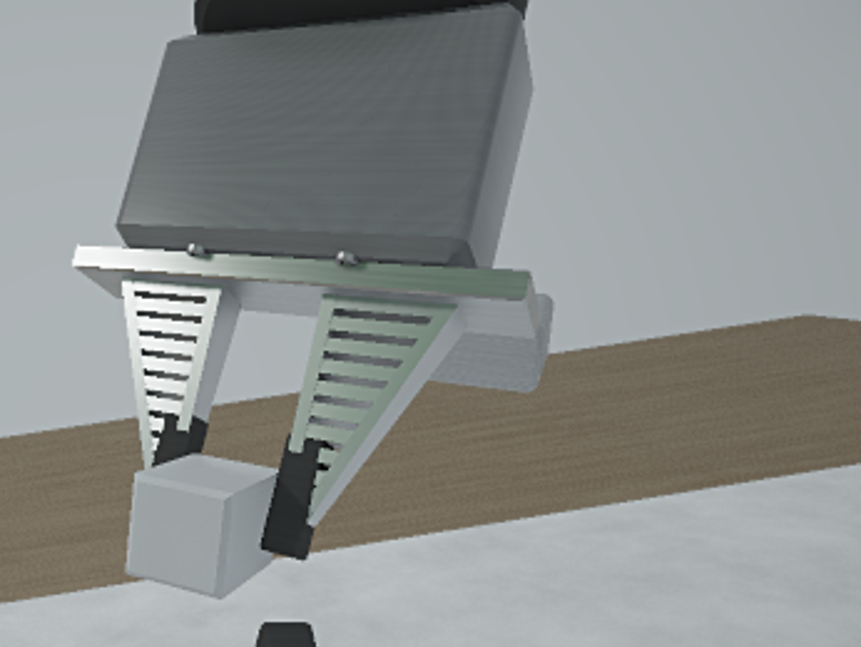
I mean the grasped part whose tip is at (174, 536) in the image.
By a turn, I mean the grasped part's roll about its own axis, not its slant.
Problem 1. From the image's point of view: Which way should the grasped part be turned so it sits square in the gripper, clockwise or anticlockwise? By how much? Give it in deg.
0 degrees
